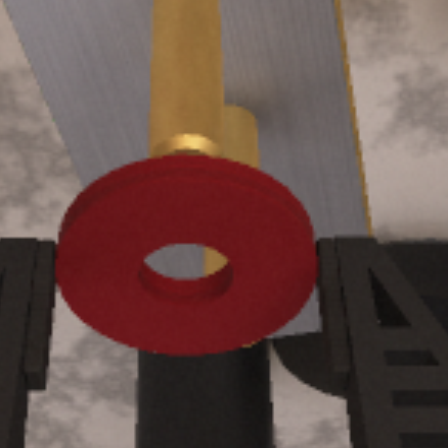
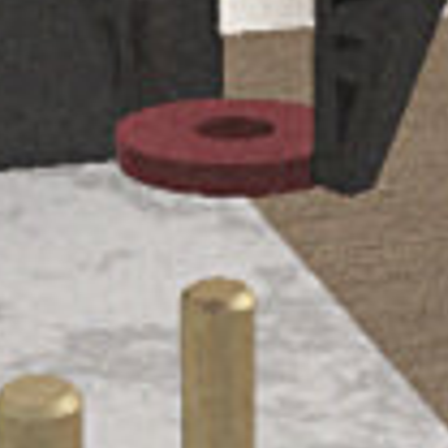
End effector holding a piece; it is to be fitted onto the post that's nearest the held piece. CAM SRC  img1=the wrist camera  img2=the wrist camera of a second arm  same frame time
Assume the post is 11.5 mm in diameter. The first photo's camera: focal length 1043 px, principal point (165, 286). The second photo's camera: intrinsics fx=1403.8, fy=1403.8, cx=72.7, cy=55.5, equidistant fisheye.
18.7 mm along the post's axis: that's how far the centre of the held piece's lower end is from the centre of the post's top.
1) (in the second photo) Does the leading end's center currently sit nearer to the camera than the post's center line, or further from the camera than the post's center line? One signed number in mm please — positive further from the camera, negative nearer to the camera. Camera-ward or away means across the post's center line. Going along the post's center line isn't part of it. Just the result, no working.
2
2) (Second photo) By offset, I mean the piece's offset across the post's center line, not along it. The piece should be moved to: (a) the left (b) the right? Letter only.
a
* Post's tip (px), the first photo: (187, 170)
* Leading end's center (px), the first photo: (186, 248)
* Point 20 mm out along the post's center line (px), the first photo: (187, 272)
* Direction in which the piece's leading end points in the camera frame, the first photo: [0.01, -0.75, 0.66]
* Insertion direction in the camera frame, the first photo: [0.01, -0.76, 0.65]
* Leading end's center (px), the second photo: (234, 161)
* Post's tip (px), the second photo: (218, 288)
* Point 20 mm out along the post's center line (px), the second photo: (217, 158)
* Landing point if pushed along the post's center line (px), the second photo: (234, 281)
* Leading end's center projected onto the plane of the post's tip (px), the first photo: (185, 153)
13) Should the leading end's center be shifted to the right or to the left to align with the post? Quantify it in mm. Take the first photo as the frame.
0 mm
